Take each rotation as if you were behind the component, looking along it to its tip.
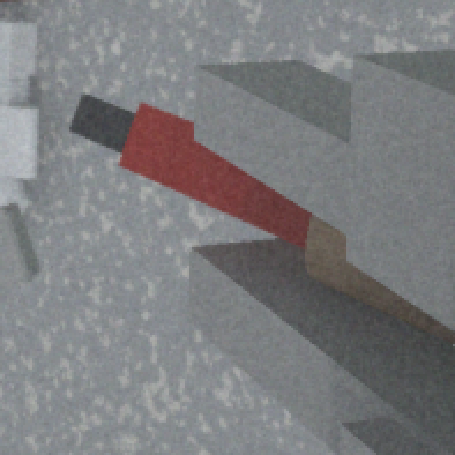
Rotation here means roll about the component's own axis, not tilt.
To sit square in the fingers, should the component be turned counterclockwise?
yes
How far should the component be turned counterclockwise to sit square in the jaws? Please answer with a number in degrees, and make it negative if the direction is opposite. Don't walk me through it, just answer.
26
